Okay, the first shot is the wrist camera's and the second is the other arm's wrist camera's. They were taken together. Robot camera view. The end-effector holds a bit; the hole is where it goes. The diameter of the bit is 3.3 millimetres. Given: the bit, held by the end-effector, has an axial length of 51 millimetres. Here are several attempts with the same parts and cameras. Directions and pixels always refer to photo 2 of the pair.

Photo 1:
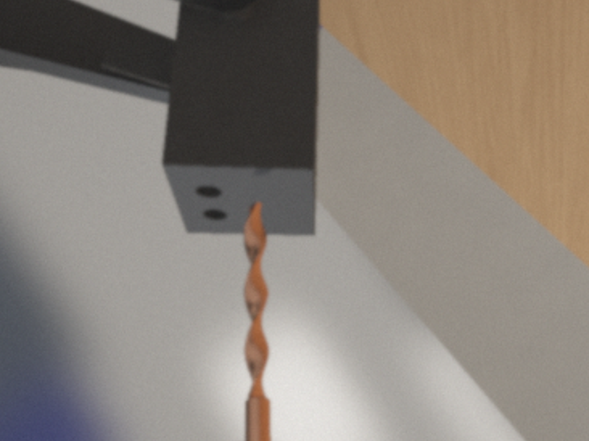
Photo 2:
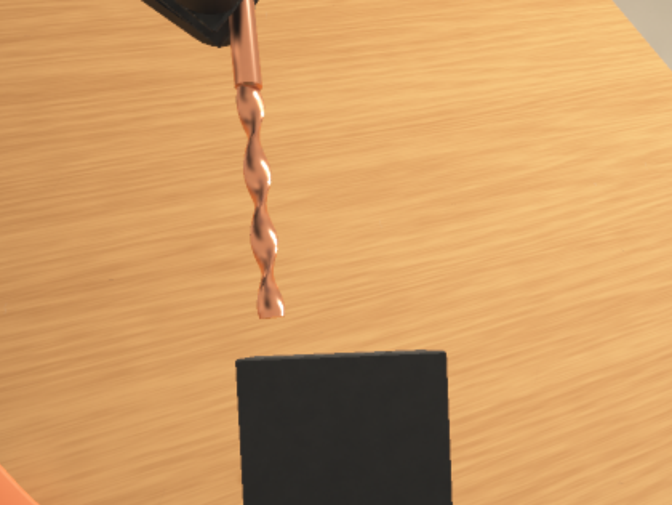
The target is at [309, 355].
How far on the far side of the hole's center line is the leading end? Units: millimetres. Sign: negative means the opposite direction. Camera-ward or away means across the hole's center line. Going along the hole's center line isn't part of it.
8
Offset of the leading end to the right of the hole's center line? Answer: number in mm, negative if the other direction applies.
-4
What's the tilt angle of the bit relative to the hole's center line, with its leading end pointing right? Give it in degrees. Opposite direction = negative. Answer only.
3
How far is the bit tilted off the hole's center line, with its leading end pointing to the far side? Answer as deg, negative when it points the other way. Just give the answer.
-4
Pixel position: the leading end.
[271, 317]
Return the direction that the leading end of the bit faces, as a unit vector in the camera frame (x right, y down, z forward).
[0.10, 1.00, 0.00]
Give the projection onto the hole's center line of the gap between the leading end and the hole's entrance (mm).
5 mm

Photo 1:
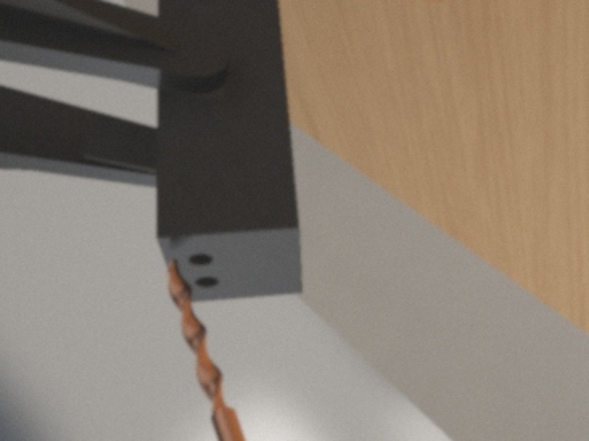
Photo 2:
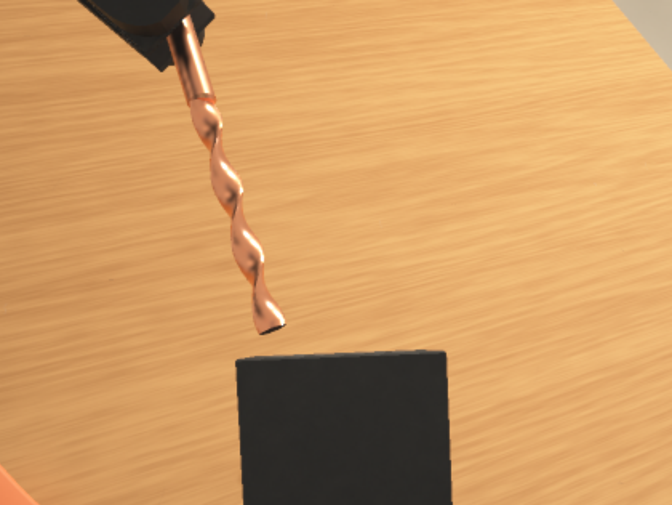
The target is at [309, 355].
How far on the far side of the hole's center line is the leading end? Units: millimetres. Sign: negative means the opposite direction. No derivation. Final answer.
-4
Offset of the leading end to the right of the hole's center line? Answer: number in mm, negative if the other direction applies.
-4
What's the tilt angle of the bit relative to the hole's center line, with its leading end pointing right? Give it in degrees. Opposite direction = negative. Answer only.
14
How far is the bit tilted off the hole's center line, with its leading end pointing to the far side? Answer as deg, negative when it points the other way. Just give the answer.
-16
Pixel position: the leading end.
[272, 329]
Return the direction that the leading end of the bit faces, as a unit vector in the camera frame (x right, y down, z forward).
[0.33, 0.93, -0.16]
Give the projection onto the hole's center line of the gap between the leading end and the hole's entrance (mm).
3 mm

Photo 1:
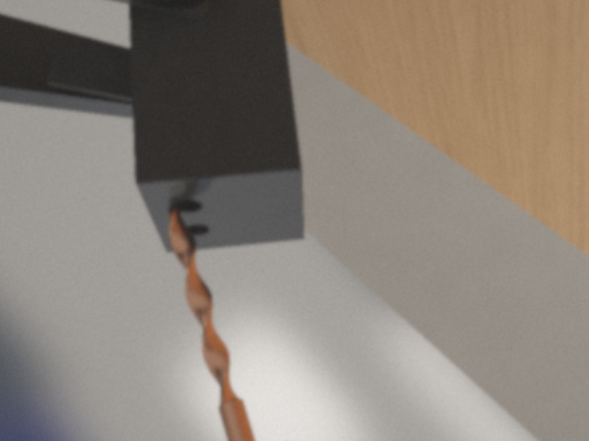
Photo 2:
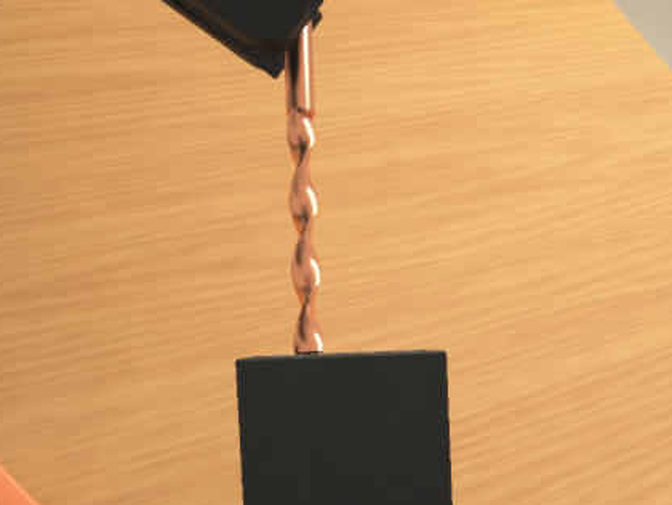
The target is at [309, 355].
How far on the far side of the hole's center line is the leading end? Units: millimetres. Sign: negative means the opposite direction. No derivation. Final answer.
-2
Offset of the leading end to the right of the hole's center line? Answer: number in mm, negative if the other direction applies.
0
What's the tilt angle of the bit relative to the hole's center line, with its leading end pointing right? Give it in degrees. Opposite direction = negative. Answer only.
-1
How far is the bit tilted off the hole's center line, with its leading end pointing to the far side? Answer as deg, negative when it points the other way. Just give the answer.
-11
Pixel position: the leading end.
[309, 352]
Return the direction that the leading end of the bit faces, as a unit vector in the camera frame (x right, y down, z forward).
[0.06, 0.99, -0.14]
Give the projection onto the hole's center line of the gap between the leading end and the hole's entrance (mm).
0 mm
